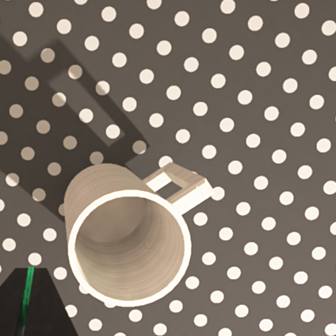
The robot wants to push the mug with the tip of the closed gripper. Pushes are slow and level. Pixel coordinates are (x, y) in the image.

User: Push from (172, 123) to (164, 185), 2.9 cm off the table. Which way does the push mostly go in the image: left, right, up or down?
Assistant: down

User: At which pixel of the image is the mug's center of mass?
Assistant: (120, 215)

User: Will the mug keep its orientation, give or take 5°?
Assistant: No
